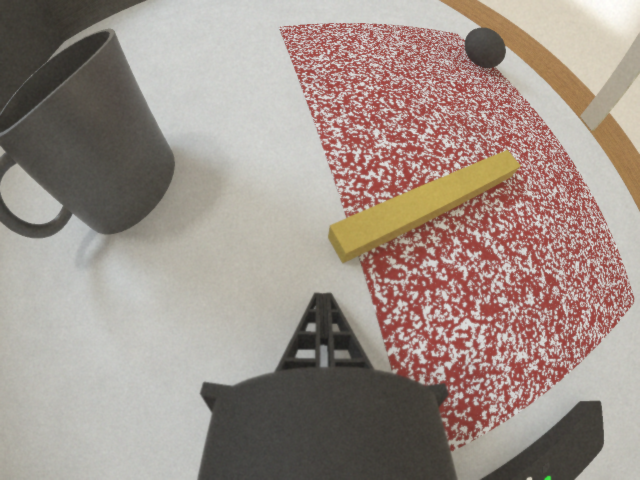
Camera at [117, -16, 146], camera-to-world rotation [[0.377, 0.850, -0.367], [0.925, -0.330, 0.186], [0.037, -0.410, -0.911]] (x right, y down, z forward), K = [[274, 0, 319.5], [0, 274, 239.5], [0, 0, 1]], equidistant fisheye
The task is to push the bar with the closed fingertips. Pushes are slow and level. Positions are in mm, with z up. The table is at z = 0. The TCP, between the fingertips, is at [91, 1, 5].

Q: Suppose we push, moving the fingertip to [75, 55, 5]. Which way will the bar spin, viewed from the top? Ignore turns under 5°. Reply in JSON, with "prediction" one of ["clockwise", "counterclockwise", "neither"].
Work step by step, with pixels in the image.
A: The push goes from [322, 296] to [397, 237].
In the image, it goes mostly right.
The center of mass is at [446, 193].
The push's line passes through the center of mass.
Pushing right, through the center of mass, slides it with almost no turn.
Answer: {"prediction": "neither"}
